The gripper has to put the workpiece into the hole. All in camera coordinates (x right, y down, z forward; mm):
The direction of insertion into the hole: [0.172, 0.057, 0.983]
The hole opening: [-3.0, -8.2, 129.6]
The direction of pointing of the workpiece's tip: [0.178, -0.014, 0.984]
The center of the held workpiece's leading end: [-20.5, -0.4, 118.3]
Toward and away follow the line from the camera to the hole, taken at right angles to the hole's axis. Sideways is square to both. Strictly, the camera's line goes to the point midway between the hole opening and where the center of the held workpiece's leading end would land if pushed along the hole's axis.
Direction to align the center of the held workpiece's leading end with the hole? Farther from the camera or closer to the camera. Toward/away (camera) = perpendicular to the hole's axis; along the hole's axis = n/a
closer

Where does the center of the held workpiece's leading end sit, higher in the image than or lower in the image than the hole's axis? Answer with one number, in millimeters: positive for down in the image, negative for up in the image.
+13

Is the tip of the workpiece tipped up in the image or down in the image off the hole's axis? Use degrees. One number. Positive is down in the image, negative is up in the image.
-4
